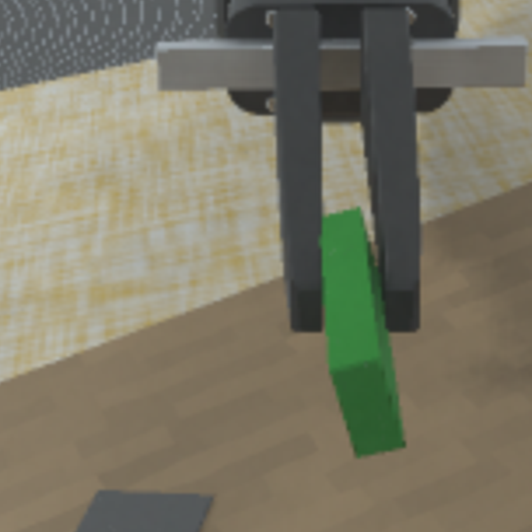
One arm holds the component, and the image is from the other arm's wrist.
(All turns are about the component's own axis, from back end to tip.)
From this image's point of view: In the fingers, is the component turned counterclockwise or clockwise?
counterclockwise
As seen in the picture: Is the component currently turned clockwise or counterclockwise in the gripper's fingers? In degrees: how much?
14.5° counterclockwise
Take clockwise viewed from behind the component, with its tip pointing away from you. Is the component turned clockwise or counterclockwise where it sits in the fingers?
clockwise
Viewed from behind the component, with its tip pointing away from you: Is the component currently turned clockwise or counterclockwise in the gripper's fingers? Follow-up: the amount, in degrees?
14.5° clockwise
